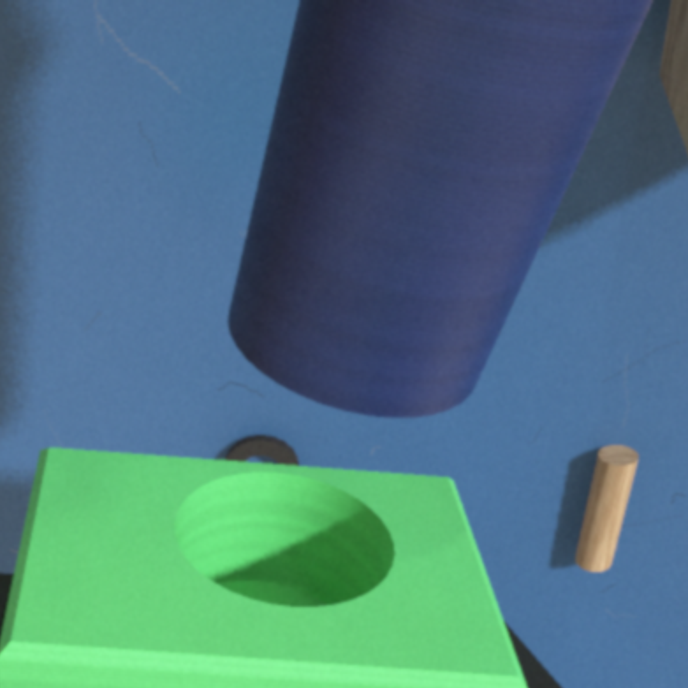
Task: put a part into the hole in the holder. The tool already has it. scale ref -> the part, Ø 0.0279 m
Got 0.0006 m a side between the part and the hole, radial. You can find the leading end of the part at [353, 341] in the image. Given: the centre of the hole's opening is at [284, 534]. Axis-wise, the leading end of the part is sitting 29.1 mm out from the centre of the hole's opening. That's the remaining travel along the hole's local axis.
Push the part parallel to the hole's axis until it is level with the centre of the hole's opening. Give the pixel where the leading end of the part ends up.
[305, 551]
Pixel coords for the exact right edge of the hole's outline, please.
[394, 555]
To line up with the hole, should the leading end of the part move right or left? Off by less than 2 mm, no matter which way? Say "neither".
Left
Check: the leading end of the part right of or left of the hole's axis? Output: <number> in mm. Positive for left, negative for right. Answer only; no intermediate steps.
-3.2
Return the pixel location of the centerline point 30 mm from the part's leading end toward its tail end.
[457, 33]
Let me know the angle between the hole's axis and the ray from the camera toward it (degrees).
54.1°
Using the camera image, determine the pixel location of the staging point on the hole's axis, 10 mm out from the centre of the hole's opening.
[297, 470]
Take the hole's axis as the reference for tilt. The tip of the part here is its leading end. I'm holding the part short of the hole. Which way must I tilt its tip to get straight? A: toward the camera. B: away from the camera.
A
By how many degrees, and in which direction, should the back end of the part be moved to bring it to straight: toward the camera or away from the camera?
3.4°, away from the camera
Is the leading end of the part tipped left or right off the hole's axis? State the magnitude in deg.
Left, 5.5°
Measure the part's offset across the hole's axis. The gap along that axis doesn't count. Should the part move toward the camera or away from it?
away
